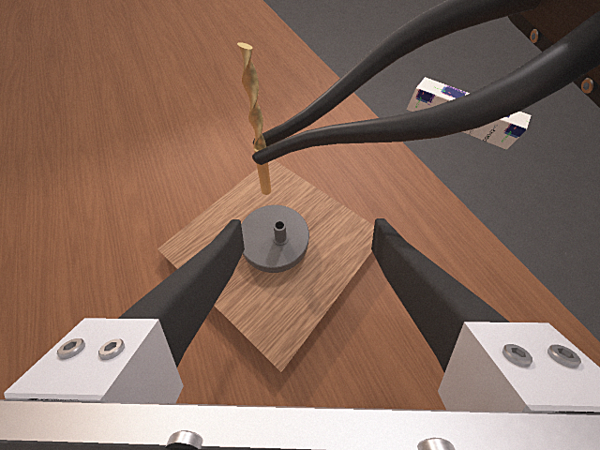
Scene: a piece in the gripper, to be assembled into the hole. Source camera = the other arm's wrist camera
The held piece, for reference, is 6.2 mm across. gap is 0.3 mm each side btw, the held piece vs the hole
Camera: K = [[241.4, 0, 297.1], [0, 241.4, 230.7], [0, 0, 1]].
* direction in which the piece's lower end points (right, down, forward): [-0.02, 0.48, 0.88]
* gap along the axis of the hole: 40.0 mm
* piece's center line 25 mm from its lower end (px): [262, 161]
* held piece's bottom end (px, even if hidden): [266, 191]
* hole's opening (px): [279, 225]
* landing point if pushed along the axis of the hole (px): [271, 224]
